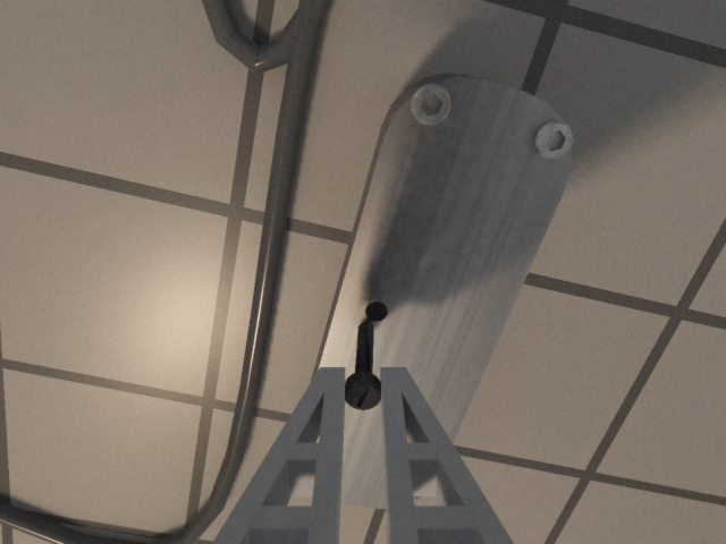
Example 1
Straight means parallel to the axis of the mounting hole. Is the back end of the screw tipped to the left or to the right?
left

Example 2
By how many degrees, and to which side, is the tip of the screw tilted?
2° to the right

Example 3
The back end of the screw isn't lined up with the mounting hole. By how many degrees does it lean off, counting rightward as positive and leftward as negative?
-2°

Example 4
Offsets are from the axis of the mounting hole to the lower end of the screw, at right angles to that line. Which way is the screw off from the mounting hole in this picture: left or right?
left

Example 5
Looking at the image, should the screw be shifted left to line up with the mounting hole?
No

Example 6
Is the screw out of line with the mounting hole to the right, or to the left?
left

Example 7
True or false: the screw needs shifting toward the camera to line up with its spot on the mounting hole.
True

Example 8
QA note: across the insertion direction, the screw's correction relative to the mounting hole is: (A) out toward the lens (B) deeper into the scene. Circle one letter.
A

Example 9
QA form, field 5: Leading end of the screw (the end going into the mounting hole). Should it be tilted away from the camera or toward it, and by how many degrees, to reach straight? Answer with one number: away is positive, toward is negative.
5°
